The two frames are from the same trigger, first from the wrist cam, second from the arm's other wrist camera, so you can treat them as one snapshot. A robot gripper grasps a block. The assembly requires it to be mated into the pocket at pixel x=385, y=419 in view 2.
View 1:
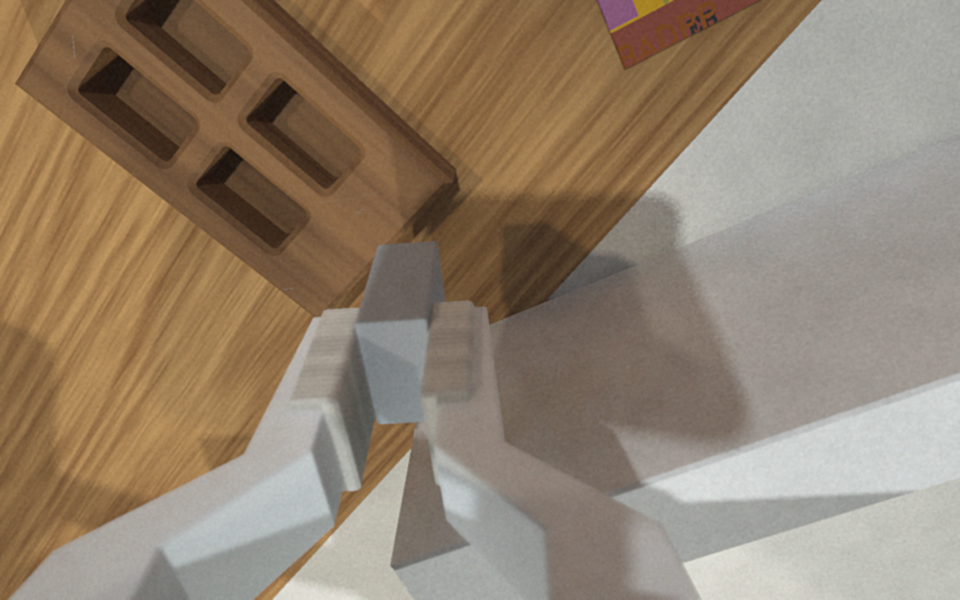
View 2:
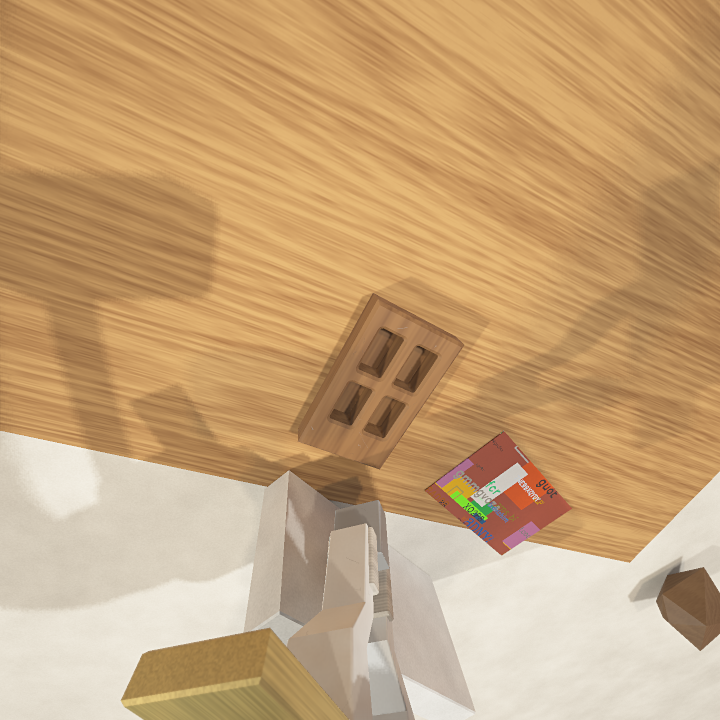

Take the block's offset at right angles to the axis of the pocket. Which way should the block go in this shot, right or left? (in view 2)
It should go right.
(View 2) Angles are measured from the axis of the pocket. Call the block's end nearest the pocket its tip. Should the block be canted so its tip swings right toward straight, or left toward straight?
Left
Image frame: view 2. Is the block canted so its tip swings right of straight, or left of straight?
Right
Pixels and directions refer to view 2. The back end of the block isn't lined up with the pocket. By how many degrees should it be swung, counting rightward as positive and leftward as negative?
+8°
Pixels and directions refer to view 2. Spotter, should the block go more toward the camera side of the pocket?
Yes
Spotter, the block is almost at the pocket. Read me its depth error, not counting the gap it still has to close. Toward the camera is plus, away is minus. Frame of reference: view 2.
-24.1 mm
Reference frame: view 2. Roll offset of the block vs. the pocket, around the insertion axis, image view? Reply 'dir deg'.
cw 42
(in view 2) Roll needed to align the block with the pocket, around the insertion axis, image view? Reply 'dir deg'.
ccw 42
